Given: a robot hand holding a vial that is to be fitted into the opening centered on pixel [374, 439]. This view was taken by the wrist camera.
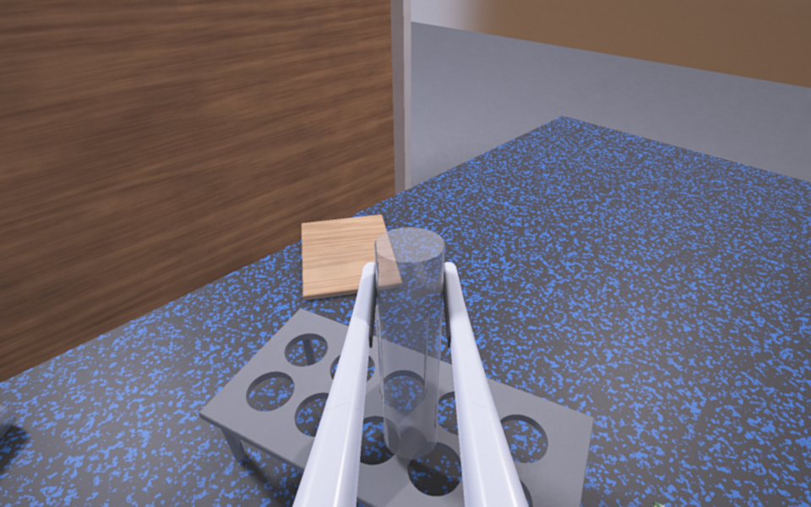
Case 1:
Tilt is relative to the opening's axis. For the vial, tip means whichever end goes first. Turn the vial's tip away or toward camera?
away
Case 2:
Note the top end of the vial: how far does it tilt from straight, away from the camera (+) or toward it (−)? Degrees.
5.8°
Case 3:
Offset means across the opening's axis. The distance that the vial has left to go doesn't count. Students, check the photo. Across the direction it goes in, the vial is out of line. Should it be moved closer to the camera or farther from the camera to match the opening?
Farther
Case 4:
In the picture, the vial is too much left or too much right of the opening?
Too much right
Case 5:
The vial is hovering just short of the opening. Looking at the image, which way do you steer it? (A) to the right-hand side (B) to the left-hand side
B
